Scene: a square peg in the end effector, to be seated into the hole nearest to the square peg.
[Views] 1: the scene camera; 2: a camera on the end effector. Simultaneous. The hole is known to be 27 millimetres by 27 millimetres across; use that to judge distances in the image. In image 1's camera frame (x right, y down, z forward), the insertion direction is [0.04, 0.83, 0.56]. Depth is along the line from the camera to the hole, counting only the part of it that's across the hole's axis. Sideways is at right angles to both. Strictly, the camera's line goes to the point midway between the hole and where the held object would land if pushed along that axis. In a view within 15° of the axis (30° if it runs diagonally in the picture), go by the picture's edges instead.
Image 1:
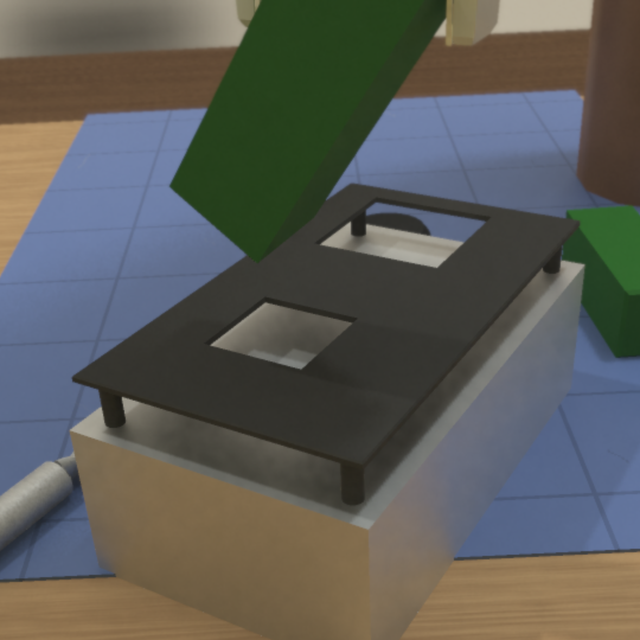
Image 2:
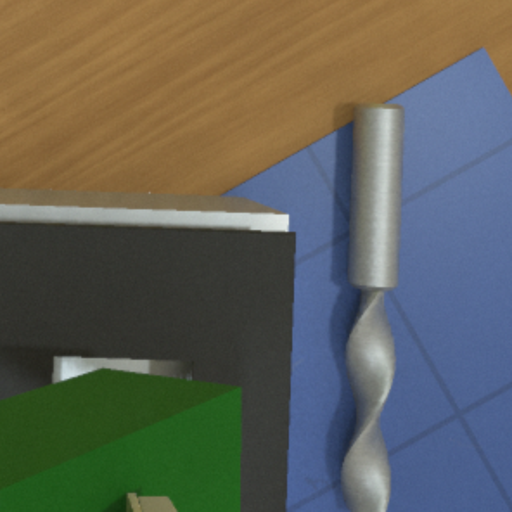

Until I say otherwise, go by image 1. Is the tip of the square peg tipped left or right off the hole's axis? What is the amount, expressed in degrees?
left, 28 degrees
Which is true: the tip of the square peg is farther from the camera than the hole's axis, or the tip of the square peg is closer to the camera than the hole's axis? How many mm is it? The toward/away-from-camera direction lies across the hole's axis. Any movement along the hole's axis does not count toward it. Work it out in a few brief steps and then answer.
Image 1: tip at (242, 206), hole at (281, 330)
Image 2: tip at (172, 451), hole at (121, 429)
Let g be the gap along the axis, d the offset away from image 1's camera, and s the offset to the right in image 1
s ≈ -6.8 mm
In image 1 it looks 27.8 mm out along the axis: 0.88 g + 0.48 d + 0.01 s = 27.8
In image 2 it looks 6.3 mm out along the axis: 0.29 g + 0.94 d + 0.17 s = 6.3
Solving: g = 32.9 mm, d = -2.2 mm
Final answer: closer, 2.2 mm
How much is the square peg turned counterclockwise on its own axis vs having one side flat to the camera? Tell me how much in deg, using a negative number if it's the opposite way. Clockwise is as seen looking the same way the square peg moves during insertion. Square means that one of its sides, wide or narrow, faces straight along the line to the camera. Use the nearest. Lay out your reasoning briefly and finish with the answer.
Across its tip, its midline runs from (203, 172) to (280, 239)
Square to the camera, that would run from (197, 179) to (285, 233)
So it's rolled about 15° clockwise
Final answer: -15
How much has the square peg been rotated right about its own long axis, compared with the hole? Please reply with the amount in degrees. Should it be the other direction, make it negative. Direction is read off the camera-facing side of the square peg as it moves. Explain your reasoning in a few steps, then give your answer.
Across its tip, its midline runs from (203, 172) to (280, 239)
Matched to the hole, that would run from (204, 172) to (279, 240)
So it's rolled about 2° right
Final answer: 2
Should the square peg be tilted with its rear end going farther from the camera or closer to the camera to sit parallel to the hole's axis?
farther
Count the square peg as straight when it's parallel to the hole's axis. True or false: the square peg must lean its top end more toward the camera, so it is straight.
False
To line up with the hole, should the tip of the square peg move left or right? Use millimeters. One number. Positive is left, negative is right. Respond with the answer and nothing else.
-6.8
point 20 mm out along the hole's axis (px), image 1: (276, 253)
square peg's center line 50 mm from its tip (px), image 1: (349, 20)
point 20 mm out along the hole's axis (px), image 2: (134, 461)
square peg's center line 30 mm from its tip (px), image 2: (80, 496)
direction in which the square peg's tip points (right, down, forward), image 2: [0.57, 0.03, 0.82]
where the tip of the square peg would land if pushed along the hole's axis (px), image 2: (145, 400)
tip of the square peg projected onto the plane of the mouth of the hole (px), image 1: (253, 337)
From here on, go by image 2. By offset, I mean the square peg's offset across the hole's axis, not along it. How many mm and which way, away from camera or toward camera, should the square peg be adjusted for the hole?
3.1 mm away from the camera.
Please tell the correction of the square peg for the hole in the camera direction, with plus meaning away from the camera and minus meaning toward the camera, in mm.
+3.1 mm
